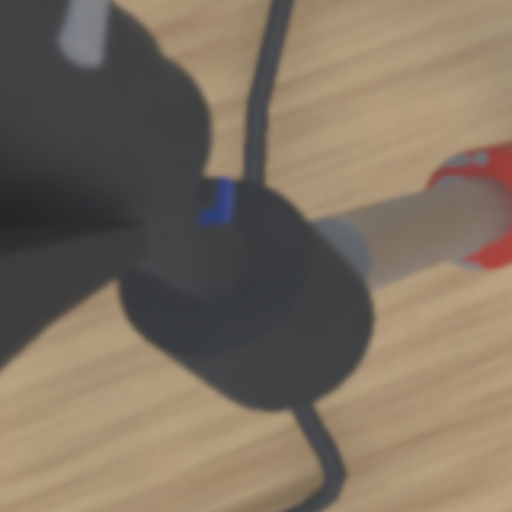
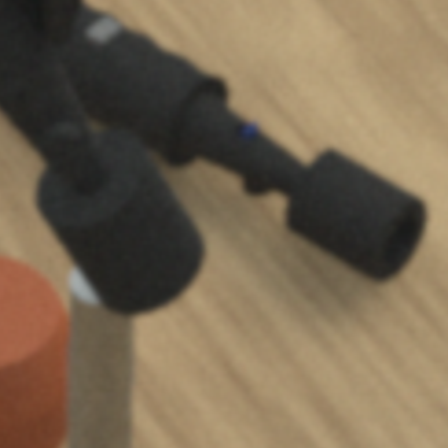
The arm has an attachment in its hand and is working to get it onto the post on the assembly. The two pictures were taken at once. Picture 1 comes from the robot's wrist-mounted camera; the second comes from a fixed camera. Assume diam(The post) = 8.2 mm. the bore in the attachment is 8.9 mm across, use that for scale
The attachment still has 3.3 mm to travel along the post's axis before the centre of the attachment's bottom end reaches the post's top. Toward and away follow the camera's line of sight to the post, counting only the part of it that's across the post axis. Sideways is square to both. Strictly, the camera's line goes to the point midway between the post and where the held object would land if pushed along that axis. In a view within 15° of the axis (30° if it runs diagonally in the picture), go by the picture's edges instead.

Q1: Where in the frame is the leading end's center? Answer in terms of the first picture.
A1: [288, 330]

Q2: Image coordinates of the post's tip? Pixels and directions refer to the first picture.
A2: [324, 262]

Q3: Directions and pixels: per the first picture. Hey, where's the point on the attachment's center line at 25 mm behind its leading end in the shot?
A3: [180, 235]

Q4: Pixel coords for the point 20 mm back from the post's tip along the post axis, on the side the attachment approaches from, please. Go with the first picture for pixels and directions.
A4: [235, 292]

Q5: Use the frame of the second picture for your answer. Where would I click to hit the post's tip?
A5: [102, 280]

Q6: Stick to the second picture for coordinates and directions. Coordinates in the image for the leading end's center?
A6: [150, 267]

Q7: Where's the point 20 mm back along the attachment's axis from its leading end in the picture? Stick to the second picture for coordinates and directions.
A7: [82, 166]

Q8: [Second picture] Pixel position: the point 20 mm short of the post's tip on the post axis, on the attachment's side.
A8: [105, 161]

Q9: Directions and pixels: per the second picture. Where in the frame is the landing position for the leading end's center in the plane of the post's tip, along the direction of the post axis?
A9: [150, 287]

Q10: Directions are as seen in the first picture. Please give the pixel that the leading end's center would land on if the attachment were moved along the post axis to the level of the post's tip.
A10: [302, 324]

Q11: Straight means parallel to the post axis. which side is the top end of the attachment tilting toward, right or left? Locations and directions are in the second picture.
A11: left

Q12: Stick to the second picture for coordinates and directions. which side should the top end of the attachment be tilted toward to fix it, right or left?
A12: right

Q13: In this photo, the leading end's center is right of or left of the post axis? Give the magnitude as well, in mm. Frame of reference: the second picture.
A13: 5.9 mm right

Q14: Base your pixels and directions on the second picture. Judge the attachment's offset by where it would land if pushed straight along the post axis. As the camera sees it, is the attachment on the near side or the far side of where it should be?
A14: the near side

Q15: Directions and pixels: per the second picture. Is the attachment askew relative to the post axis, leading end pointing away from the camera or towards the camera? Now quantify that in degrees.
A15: 4.4° away

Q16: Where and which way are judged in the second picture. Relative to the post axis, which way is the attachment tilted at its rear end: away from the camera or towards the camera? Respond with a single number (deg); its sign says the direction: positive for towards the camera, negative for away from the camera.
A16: 4.4

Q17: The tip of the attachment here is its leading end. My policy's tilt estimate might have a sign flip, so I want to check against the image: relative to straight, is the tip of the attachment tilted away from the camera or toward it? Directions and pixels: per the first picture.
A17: The tip is tilted away from the camera.

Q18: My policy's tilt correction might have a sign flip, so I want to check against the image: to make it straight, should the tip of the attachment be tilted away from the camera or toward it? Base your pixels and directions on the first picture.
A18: The tip should be tilted toward the camera.
